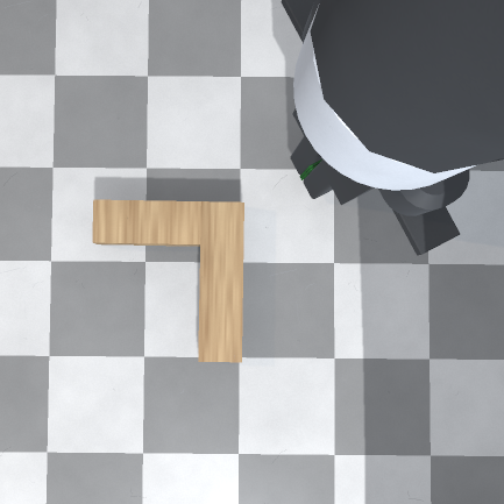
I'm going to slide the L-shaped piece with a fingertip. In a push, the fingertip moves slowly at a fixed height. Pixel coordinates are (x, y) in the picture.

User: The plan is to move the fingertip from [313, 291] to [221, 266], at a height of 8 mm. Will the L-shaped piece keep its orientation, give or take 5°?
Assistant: Yes.
